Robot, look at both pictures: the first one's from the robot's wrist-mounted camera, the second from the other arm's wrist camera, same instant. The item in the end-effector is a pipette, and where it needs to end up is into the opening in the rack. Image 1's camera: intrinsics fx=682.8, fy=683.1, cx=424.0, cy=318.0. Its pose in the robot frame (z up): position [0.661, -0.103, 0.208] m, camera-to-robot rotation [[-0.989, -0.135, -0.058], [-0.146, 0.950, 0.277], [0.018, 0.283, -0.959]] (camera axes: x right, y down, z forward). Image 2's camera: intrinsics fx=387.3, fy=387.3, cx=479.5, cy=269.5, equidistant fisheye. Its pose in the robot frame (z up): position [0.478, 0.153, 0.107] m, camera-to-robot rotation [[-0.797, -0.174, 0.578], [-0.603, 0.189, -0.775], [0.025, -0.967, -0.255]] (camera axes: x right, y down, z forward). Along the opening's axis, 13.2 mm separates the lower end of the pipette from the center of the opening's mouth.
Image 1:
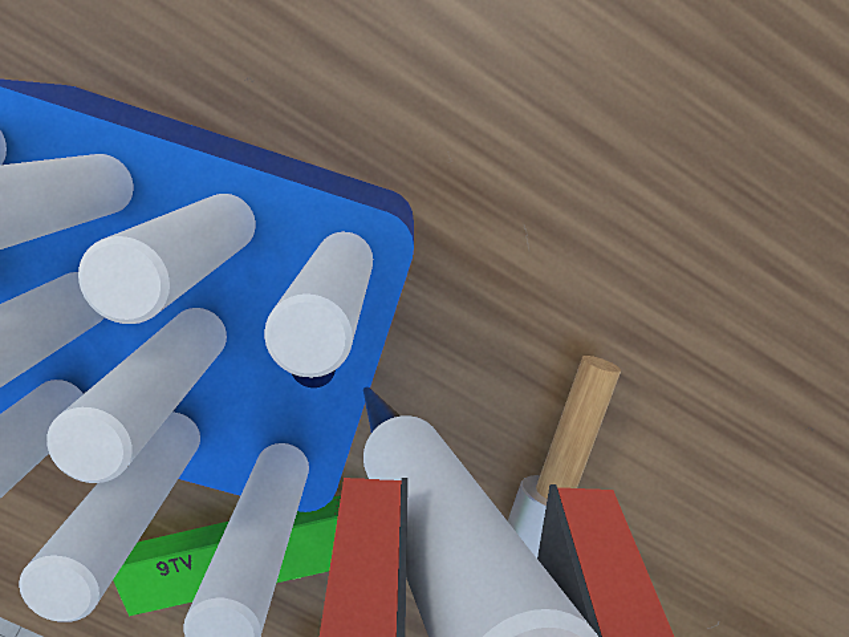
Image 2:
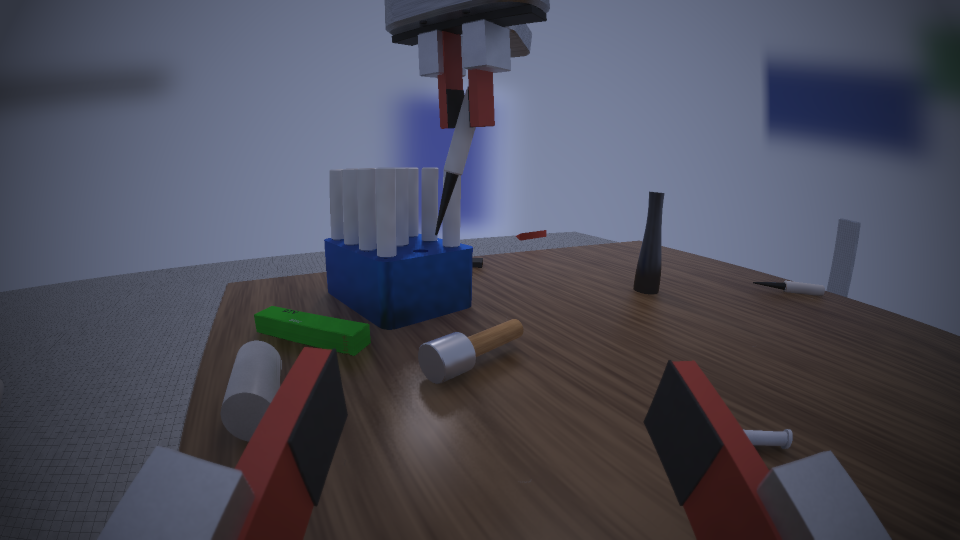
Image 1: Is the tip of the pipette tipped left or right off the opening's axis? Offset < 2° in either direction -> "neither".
left
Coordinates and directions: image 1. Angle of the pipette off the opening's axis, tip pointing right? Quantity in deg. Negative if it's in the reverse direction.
-9
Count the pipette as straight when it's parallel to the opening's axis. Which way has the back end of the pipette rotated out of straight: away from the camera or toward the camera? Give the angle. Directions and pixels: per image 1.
Toward the camera, 11°
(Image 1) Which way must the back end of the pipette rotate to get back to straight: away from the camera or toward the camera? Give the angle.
Away from the camera, 11°
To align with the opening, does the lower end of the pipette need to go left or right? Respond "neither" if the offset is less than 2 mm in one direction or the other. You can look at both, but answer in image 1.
left
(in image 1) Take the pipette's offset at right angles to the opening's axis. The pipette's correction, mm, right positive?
-14 mm
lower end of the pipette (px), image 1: (366, 390)
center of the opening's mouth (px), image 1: (312, 366)
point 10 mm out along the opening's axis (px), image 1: (306, 381)
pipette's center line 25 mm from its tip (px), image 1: (384, 420)
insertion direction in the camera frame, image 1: [-0.02, -0.28, 0.96]
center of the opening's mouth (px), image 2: (420, 251)
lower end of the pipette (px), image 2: (436, 235)
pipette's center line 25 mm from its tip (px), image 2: (445, 200)
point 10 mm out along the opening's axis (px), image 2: (420, 237)
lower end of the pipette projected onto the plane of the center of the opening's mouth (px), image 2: (436, 253)
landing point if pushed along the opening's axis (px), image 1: (370, 370)
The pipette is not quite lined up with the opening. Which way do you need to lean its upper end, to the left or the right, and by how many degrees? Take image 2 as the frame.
To the left, 14°
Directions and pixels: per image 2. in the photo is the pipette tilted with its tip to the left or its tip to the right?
left
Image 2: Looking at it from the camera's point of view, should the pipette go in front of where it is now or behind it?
behind
